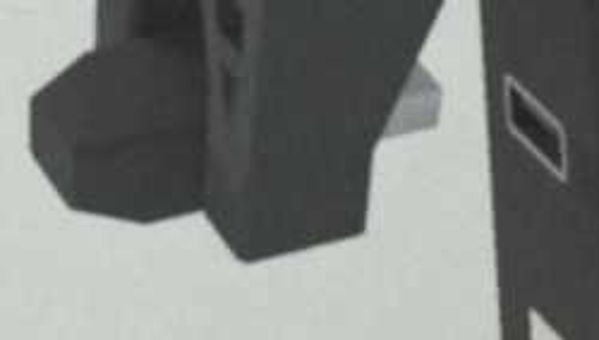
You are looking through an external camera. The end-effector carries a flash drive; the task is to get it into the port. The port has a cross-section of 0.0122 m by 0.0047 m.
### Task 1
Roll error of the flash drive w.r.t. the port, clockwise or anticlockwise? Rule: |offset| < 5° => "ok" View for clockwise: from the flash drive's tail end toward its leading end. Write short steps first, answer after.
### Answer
Across its leading end, its midline runs from (408, 90) to (412, 49)
Matched to the port, that would run from (411, 92) to (410, 47)
So it's rolled about 13° clockwise
So: Clockwise
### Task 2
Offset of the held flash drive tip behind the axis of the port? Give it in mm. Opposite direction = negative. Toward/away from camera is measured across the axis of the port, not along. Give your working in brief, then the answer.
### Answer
Leading end at (410, 70), port at (535, 127)
Gap along the axis ≈ 12.1 mm
Pushed straight in, it lands at (532, 41)
Its miss has a component of 17.2 px toward the viewer
Scale that way ≈ 3.77 px/mm
Offset = 17.2 / 3.77 = 4.6 mm
So: -4.6
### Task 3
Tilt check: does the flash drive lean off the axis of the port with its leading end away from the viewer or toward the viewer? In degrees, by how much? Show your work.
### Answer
If it were straight, the flash drive would be seen about 71° from end-on
It's seen about 65° from end-on
Its tail end leans 71 - 65 = 6° toward the viewer, so its leading end points away from the viewer
So: Away, 6°
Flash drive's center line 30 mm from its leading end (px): (103, 141)
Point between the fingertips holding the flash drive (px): (227, 148)
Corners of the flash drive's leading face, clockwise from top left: (382, 12), (444, 87), (439, 128), (378, 52)
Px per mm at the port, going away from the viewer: 3.7
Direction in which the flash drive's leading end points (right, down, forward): [0.85, -0.27, 0.46]
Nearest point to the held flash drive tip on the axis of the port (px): (415, 156)
